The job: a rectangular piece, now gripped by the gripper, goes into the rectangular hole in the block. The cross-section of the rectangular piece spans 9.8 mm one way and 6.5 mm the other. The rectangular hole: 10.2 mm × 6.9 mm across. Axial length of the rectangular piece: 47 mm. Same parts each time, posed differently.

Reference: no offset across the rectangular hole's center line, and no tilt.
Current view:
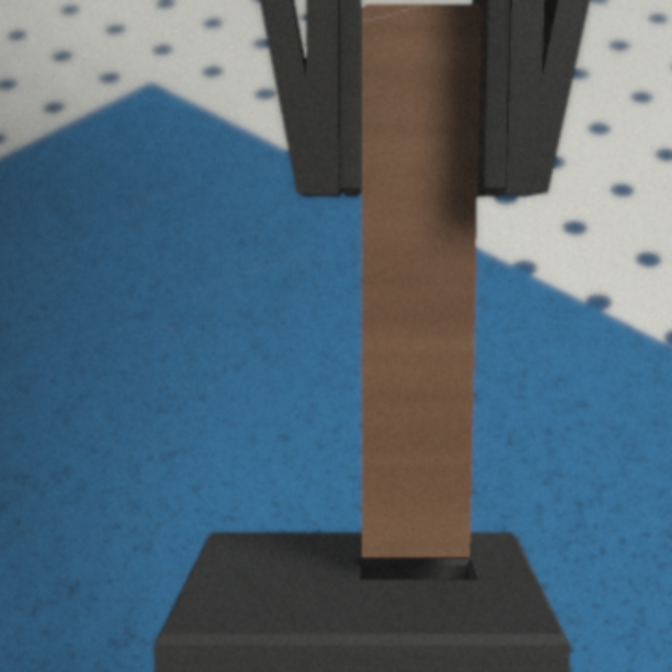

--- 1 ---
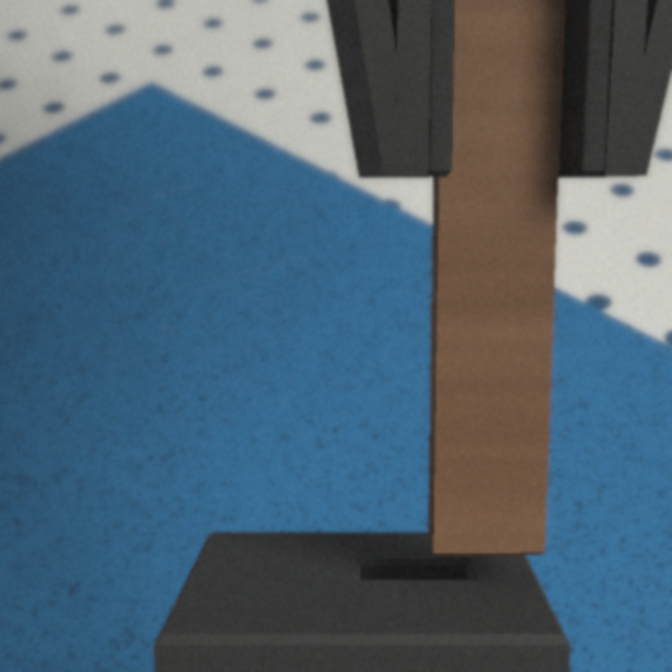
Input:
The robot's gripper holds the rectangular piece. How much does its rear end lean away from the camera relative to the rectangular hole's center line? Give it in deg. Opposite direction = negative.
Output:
0
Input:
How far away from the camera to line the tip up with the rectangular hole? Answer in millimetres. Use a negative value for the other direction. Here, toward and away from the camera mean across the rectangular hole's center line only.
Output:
3.7
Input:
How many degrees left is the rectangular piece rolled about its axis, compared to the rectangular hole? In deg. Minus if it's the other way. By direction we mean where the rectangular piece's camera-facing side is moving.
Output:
-2
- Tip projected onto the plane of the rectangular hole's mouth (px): (484, 580)
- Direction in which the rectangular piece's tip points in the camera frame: [0.00, 0.97, 0.25]

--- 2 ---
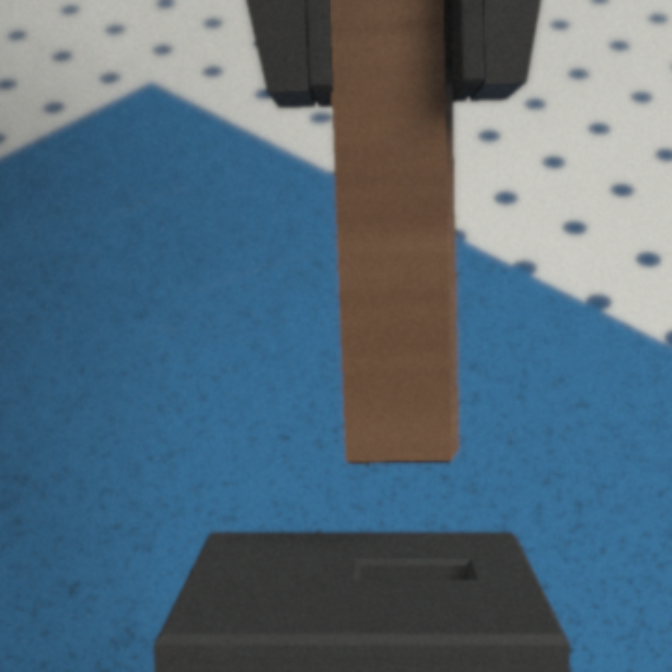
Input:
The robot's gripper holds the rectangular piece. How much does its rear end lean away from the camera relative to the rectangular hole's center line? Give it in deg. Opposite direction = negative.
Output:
0
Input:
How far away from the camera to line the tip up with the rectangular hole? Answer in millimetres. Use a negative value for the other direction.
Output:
-2.4
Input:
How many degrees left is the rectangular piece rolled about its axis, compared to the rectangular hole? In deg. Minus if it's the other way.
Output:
10
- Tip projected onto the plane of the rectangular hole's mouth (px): (402, 562)
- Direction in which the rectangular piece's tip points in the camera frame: [0.03, 0.97, 0.25]

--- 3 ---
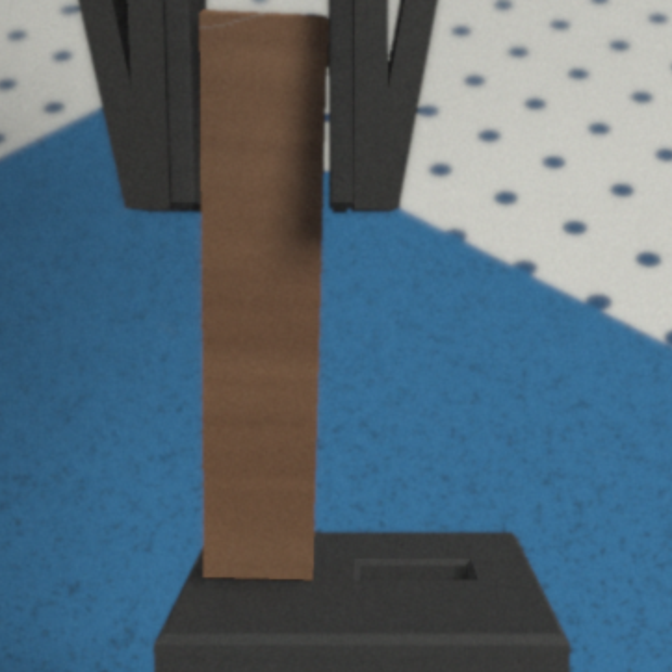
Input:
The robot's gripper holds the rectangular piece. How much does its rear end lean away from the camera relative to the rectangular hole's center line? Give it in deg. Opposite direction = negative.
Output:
-8
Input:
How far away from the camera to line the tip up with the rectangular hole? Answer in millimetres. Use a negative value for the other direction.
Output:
1.9
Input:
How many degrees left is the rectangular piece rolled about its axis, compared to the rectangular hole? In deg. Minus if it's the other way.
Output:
-2
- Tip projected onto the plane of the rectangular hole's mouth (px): (260, 575)
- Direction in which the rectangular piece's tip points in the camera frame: [-0.04, 0.93, 0.38]

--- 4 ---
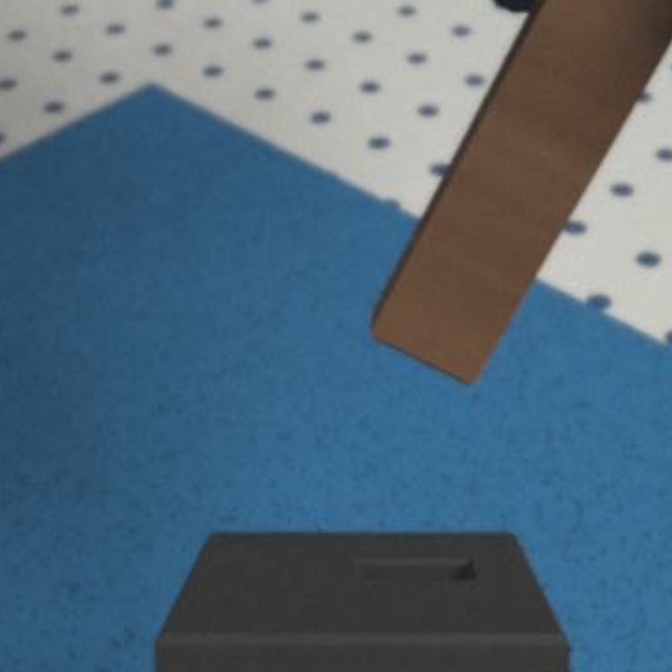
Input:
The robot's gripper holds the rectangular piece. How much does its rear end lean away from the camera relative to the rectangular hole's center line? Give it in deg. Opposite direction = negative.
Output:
-14
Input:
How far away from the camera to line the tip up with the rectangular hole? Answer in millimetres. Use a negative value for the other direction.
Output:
4.9
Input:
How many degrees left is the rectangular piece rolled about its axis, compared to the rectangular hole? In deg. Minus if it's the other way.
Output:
-1
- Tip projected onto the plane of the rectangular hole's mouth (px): (417, 583)
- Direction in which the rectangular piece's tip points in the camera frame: [-0.45, 0.78, 0.44]

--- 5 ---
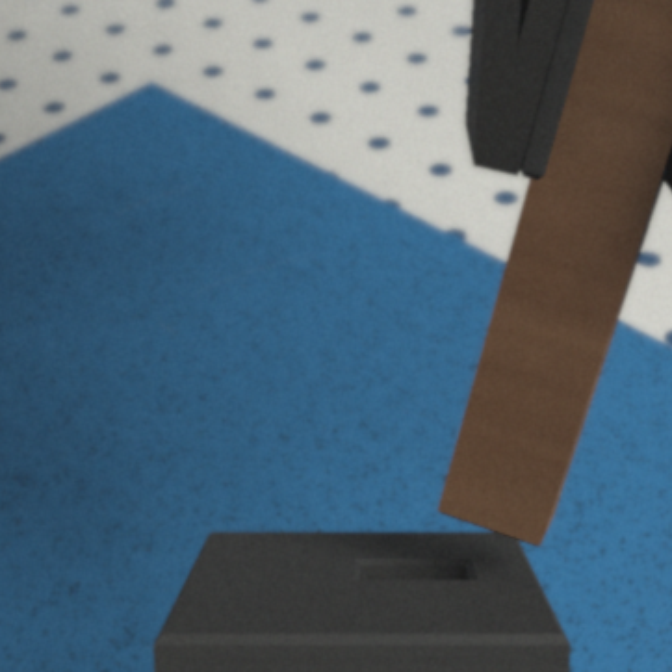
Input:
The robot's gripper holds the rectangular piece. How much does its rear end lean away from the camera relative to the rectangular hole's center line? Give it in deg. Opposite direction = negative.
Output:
-15
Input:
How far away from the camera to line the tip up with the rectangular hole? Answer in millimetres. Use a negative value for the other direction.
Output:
0.1
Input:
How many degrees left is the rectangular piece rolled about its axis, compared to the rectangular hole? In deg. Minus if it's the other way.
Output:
17
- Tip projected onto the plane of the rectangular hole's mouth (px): (493, 570)
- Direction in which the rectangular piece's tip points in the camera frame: [-0.21, 0.85, 0.49]

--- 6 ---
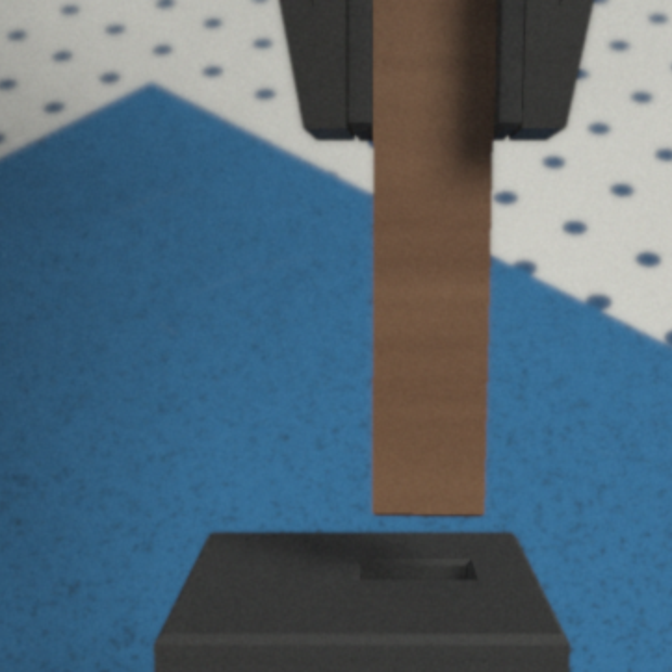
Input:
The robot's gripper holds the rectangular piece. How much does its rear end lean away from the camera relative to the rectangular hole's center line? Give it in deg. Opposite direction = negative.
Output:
0
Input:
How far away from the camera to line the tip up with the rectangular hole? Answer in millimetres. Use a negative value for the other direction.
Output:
3.6
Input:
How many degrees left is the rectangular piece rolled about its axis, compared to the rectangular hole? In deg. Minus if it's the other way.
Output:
2
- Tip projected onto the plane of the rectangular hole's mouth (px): (427, 579)
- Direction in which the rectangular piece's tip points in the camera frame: [0.00, 0.97, 0.25]

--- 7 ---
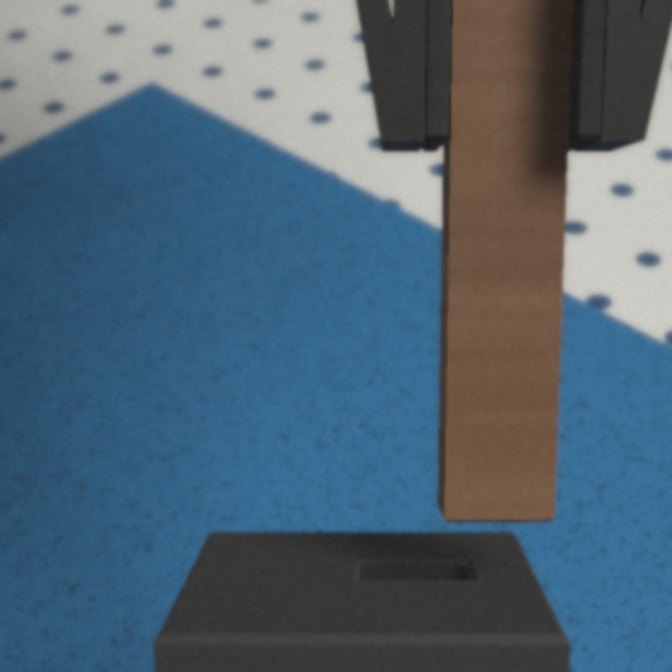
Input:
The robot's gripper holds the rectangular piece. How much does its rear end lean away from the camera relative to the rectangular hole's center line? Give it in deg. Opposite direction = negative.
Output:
0
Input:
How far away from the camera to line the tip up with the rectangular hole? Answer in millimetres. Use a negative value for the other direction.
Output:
1.6
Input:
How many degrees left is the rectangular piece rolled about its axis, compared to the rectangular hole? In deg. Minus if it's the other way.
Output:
-2
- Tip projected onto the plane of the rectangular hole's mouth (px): (492, 575)
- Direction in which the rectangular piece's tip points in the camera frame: [0.00, 0.97, 0.25]
